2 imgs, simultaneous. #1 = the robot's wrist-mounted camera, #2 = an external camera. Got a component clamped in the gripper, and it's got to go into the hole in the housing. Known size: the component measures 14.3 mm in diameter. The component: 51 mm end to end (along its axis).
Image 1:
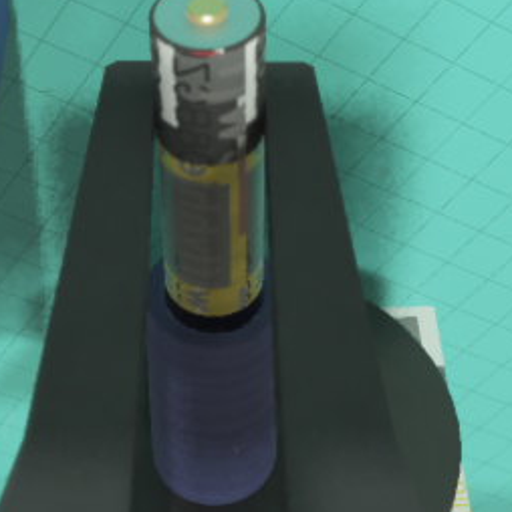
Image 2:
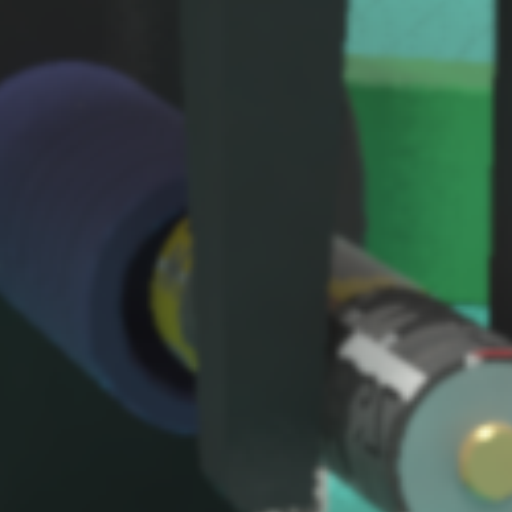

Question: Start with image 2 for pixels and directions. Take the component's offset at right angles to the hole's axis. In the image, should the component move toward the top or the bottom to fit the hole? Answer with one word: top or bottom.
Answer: bottom
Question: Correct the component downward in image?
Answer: Yes
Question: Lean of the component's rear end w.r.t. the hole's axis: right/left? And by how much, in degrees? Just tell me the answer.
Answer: right, 1°
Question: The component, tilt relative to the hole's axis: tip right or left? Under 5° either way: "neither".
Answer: neither
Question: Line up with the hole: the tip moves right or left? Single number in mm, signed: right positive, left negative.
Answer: -0.1
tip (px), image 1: (214, 278)
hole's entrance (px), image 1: (213, 290)
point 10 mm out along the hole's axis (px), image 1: (213, 246)
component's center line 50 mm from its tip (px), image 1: (207, 14)
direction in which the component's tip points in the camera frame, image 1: [0.02, 0.75, 0.66]
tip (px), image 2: (241, 287)
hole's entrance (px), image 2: (216, 301)
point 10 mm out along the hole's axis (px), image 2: (257, 333)
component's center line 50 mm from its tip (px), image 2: (491, 459)
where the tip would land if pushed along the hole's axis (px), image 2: (217, 269)
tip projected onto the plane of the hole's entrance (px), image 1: (214, 303)
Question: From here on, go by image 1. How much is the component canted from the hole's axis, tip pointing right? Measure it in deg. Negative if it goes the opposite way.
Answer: 1
